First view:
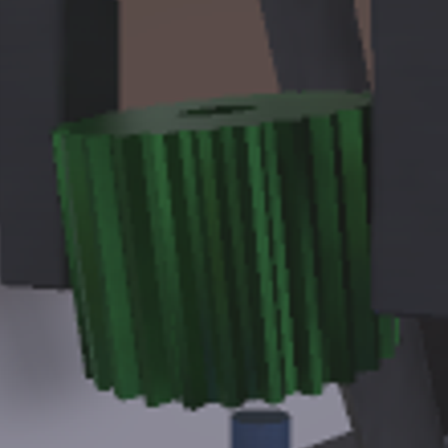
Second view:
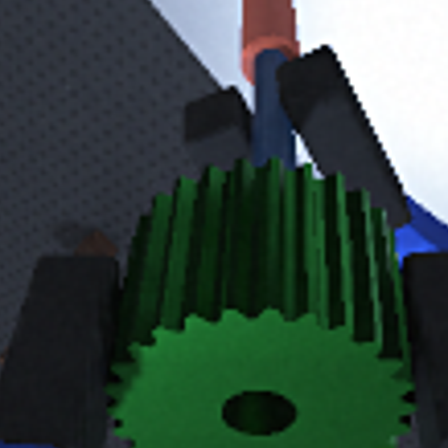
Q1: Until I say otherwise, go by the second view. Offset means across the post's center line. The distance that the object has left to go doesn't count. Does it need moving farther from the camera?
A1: No.

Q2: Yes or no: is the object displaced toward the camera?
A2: No

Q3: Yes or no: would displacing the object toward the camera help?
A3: Yes

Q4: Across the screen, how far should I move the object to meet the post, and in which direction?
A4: 1.7 mm to the right

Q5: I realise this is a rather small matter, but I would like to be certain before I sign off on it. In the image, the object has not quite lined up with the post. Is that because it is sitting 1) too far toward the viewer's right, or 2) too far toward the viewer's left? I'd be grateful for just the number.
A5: 2

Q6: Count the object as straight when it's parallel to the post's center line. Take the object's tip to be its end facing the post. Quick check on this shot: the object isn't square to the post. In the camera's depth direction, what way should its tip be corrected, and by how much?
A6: Away from the camera, 9°

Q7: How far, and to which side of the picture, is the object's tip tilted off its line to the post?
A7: 2° to the right
